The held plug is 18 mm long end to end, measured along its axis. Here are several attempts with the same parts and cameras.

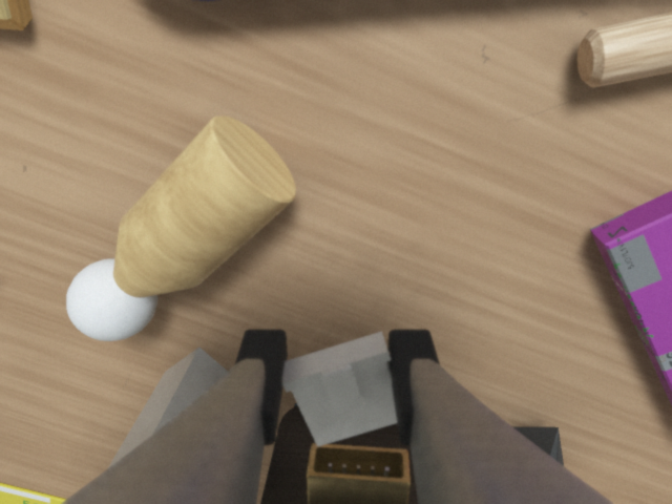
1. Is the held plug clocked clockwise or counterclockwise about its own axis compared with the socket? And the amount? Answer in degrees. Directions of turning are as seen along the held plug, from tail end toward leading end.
counterclockwise, 10°
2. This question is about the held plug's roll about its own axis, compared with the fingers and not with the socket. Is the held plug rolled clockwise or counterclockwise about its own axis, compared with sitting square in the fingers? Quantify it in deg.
counterclockwise, 5°
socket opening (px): [358, 462]

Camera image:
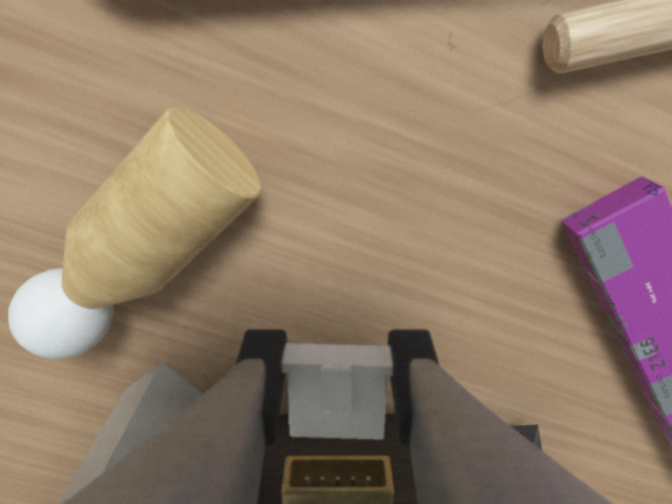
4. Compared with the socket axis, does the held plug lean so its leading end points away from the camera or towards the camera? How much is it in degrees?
towards, 3°
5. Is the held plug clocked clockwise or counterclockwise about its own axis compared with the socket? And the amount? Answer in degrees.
clockwise, 2°
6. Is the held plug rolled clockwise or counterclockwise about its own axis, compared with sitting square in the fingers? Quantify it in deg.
clockwise, 2°
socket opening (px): [337, 472]

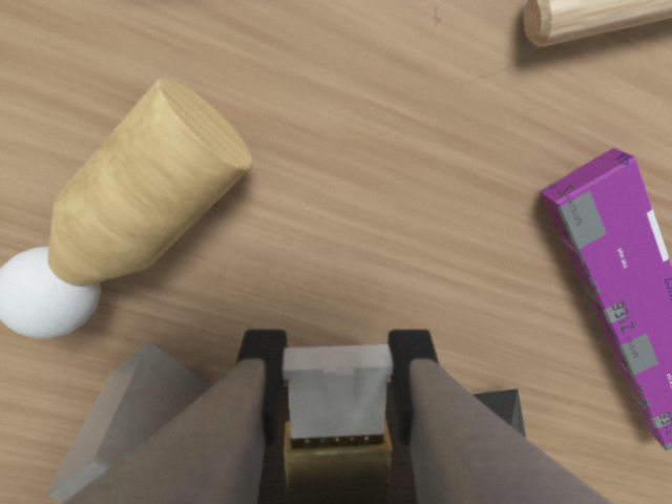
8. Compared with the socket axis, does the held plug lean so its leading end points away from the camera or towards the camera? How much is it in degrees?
0°
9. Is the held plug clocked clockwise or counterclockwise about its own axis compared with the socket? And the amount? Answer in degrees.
0°
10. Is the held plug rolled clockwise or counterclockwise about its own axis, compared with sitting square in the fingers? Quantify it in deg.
counterclockwise, 4°
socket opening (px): [337, 434]

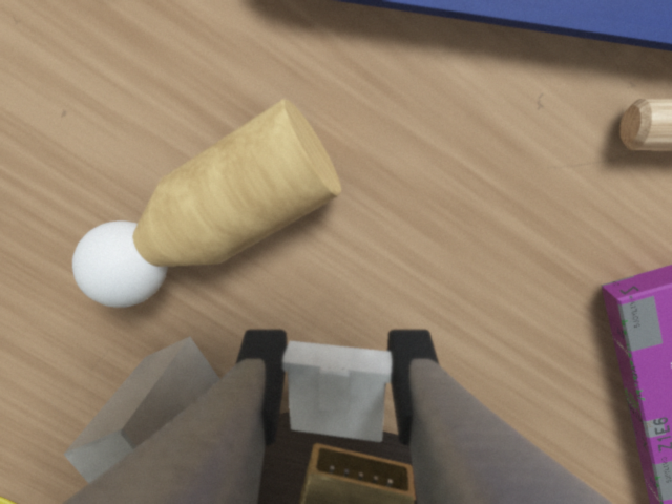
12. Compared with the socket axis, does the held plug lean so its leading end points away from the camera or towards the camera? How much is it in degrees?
away, 9°
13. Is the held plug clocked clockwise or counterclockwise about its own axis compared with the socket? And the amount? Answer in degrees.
clockwise, 4°
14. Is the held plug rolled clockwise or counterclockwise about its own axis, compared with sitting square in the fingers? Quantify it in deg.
clockwise, 9°
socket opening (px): [363, 468]

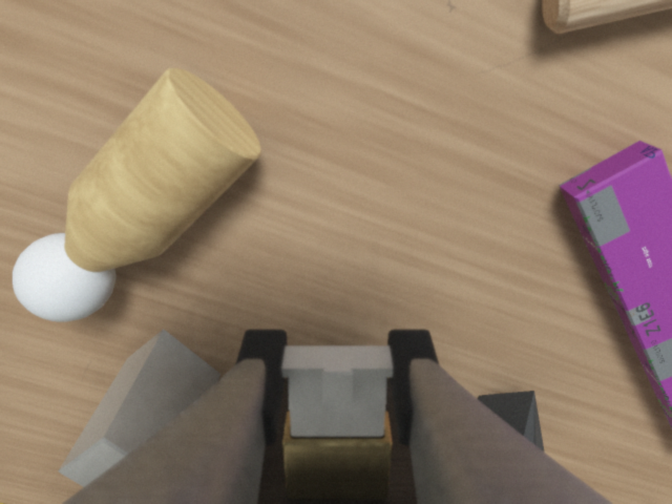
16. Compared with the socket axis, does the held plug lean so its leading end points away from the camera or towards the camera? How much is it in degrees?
0°
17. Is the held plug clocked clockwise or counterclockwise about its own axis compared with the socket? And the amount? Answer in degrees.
0°
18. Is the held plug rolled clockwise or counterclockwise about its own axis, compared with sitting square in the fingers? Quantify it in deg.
0°
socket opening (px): [337, 426]

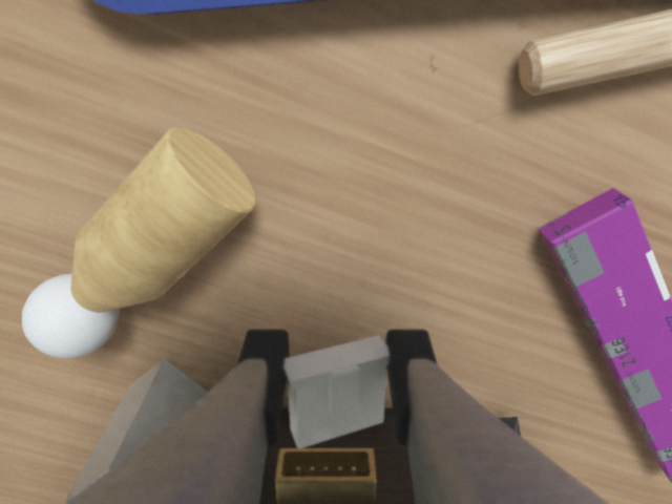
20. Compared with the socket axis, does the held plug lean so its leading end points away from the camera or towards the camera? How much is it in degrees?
0°
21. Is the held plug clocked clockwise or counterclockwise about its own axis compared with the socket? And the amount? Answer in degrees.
counterclockwise, 21°
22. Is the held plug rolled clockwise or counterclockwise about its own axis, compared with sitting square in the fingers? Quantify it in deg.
counterclockwise, 21°
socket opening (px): [326, 463]

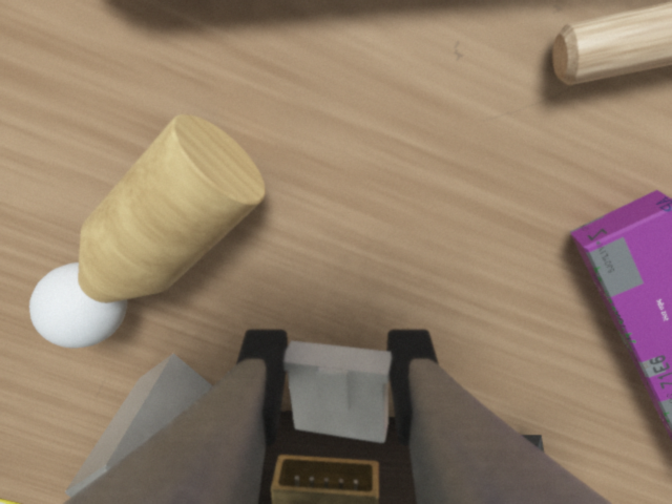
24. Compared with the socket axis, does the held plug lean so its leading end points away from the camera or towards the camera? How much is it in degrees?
0°
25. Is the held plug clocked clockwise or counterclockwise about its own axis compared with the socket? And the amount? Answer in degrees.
clockwise, 9°
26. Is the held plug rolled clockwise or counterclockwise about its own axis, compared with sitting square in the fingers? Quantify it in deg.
clockwise, 13°
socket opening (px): [326, 474]

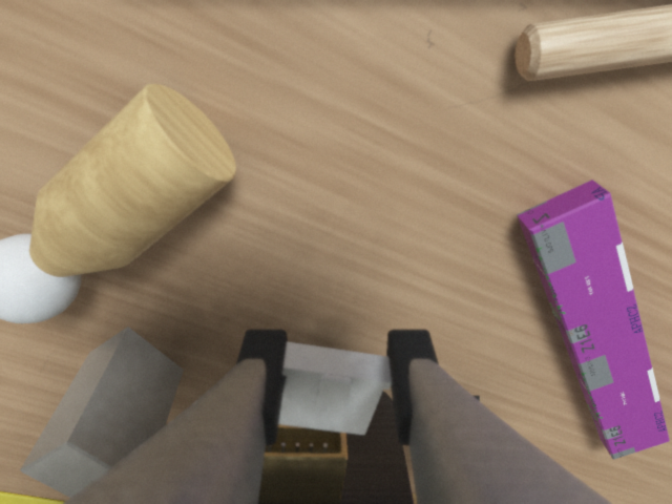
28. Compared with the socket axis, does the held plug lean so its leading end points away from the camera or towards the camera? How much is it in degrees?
away, 4°
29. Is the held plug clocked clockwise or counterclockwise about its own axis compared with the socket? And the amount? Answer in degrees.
clockwise, 3°
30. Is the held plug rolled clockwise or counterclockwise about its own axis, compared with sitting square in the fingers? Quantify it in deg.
clockwise, 1°
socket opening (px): [297, 440]
